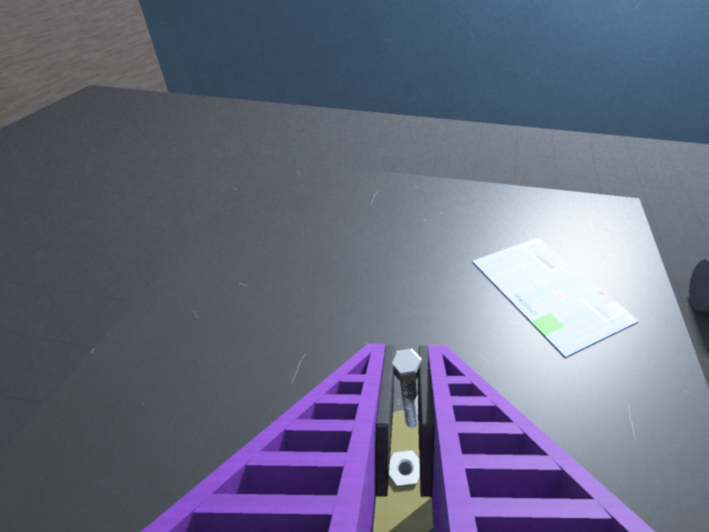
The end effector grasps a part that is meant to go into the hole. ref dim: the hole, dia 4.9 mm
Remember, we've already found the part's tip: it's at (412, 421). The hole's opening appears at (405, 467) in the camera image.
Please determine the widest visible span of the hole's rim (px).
14 px

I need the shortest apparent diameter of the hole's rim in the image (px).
14 px

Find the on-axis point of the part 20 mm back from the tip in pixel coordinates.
(408, 388)

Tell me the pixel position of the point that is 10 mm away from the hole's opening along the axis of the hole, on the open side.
(405, 453)

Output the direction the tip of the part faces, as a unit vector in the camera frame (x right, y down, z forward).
[0.04, 0.67, 0.74]

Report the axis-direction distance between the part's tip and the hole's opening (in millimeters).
42.1 mm

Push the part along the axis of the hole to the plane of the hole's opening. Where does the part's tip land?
(409, 488)

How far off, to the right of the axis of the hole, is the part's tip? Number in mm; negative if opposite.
1.8

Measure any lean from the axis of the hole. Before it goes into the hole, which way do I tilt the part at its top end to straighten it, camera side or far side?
Far side

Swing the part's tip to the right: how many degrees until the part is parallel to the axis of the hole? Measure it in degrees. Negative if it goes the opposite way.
-3

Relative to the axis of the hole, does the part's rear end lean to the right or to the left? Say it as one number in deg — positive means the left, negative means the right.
3

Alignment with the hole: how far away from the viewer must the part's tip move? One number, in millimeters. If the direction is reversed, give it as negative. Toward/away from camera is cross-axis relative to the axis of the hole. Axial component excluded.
7.1

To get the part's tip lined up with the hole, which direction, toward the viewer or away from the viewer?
Away
